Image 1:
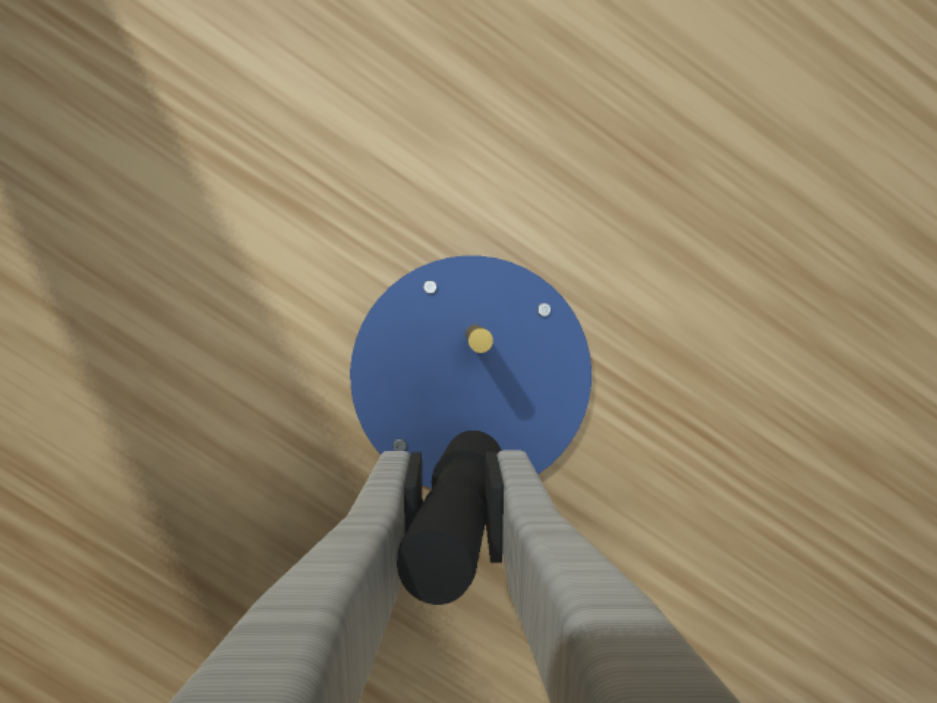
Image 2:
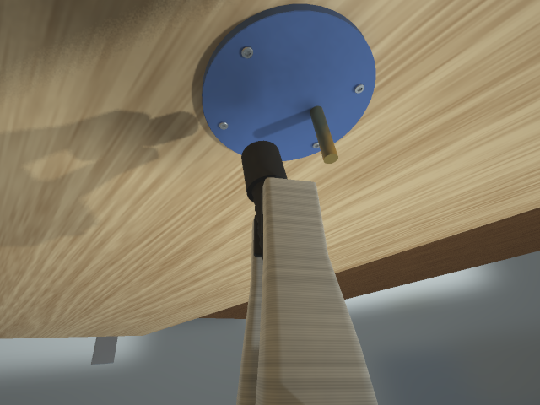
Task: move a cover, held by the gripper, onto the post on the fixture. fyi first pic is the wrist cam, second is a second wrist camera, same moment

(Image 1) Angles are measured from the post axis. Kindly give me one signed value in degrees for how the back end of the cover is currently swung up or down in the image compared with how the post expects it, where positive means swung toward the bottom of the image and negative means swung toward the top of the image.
-2°
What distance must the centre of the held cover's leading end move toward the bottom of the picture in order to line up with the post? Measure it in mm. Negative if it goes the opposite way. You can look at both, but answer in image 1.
-33
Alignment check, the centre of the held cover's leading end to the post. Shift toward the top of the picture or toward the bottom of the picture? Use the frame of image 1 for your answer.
Up
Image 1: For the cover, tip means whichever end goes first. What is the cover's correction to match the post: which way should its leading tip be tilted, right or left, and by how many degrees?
Left, 9 degrees
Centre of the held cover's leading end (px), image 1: [474, 458]
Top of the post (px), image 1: [480, 340]
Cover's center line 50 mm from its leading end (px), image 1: [441, 547]
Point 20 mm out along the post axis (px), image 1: [485, 346]
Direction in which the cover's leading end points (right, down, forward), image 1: [0.15, -0.06, 0.99]
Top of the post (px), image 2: [330, 159]
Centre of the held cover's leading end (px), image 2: [260, 156]
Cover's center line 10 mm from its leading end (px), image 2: [264, 172]
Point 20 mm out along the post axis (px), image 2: [342, 196]
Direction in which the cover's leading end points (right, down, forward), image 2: [-0.15, -0.76, 0.63]
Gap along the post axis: 1 mm
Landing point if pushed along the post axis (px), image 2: [260, 153]
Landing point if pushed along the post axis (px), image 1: [474, 457]
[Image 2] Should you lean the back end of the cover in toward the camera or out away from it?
away
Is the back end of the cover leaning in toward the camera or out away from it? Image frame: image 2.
toward
